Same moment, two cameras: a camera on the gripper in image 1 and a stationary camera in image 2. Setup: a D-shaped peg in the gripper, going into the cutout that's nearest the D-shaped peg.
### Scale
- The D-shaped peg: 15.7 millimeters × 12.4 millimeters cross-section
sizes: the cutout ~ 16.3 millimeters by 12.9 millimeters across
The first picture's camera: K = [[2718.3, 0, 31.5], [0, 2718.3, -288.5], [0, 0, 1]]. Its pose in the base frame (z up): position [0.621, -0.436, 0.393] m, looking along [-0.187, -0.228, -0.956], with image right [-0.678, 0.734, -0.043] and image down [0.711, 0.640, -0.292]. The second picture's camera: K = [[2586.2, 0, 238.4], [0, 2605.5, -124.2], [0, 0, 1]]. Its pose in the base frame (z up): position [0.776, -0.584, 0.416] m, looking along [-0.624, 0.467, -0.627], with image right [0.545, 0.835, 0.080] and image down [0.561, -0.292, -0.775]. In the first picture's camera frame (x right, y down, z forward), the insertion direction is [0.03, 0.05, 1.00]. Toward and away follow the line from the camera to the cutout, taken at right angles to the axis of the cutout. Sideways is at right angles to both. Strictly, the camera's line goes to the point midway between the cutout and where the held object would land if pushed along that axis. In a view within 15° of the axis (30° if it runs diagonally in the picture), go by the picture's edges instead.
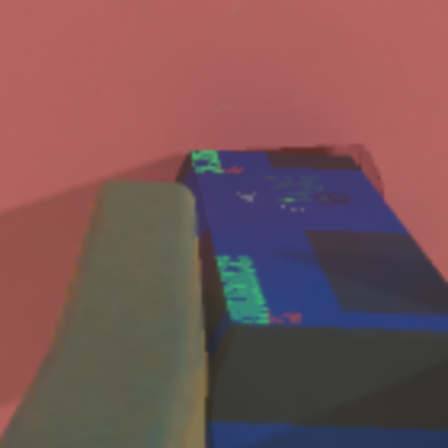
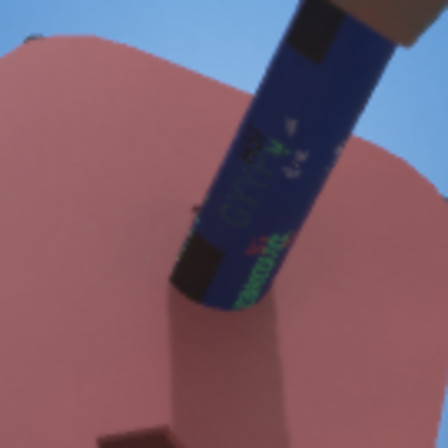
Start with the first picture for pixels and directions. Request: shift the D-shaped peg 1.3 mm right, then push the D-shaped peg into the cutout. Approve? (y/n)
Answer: No. Roll the D-shaped peg 5° counterclockwise, as seen from its back end. Then make that move, and guide it straight in.
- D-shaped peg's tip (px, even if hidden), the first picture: [268, 207]
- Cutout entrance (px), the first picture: [284, 207]
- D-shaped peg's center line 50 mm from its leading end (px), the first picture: [312, 312]
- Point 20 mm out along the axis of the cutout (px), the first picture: [300, 242]
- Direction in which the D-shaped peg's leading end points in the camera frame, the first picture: [0.03, 0.05, 1.00]
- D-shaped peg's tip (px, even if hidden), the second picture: [214, 262]
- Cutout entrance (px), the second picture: [215, 255]
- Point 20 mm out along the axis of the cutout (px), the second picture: [266, 155]
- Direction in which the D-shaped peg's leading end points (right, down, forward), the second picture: [-0.31, 0.71, 0.63]
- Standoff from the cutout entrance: 0.2 mm
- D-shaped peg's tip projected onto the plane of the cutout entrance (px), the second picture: [213, 262]
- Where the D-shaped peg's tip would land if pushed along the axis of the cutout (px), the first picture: [268, 207]
